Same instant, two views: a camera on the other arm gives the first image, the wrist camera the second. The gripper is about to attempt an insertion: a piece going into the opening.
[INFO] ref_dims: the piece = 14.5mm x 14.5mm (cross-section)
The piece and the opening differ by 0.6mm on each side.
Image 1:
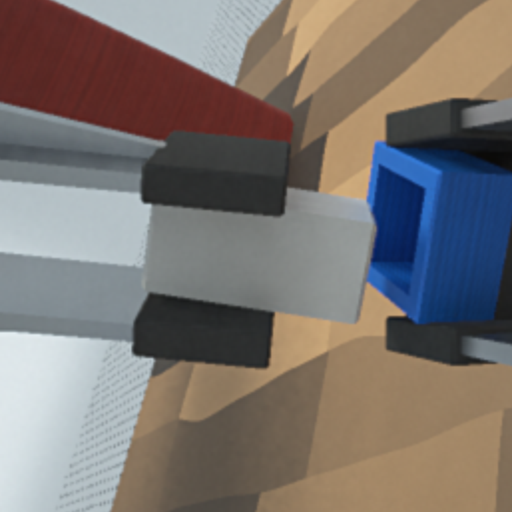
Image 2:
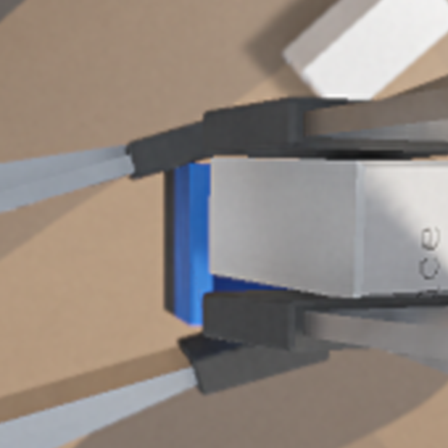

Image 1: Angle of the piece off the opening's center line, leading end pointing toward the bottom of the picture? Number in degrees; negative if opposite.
8
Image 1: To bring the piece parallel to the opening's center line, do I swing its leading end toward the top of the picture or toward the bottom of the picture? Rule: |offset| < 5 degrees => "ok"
up
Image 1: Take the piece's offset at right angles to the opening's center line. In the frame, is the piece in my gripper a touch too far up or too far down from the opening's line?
down
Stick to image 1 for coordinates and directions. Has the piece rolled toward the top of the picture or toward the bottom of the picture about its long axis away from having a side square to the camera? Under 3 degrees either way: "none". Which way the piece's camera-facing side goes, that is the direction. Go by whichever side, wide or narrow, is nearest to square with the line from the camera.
down
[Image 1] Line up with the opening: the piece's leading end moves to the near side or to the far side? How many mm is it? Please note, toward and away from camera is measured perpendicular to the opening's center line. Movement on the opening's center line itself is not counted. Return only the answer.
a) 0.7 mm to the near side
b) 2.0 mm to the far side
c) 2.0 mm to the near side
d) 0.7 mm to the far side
b
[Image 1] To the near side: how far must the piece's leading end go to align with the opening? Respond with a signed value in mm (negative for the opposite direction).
-2.0
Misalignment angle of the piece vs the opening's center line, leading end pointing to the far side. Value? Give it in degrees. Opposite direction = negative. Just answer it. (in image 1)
-19
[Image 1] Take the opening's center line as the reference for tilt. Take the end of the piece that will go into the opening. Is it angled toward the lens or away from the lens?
Toward the lens
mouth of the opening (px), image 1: (393, 227)
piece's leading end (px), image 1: (365, 260)
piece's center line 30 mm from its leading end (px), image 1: (158, 227)
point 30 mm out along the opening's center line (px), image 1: (195, 222)
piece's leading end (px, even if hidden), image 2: (256, 214)
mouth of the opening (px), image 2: (271, 244)
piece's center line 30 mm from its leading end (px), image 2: (412, 229)
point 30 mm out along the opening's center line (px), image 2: (337, 255)
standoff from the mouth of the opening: 5.4 mm
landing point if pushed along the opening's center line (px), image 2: (247, 213)
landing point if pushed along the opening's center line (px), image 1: (398, 260)
